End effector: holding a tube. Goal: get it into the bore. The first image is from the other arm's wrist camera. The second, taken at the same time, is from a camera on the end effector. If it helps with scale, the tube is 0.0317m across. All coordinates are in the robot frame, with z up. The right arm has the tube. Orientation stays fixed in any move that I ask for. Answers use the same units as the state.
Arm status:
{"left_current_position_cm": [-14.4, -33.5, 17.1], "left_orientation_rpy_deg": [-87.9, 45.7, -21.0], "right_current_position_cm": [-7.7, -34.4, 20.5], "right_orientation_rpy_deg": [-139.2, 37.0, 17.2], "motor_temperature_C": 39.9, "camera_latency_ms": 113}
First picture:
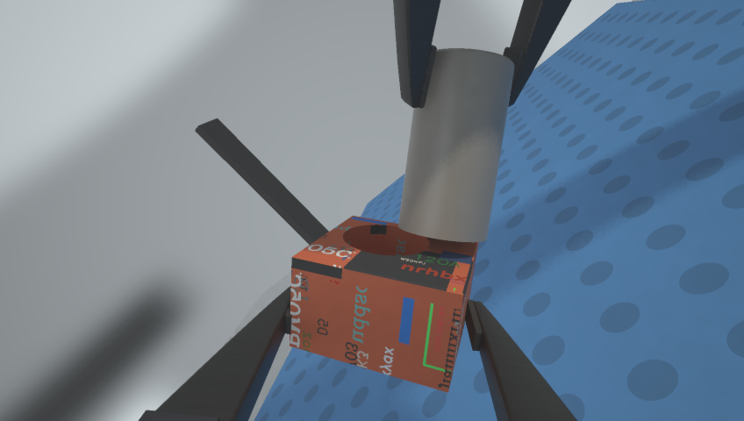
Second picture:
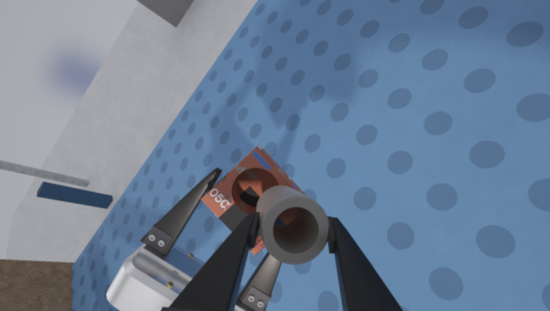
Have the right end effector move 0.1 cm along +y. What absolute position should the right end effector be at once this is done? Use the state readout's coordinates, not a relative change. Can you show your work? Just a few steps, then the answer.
Now at [-7.7, -34.4, 20.5]
Move by [0.0, 0.1, 0.0]
x: -7.7 + 0.0 = -7.7
y: -34.4 + 0.1 = -34.3
z: 20.5 + 0.0 = 20.5
=> [-7.7, -34.3, 20.5]
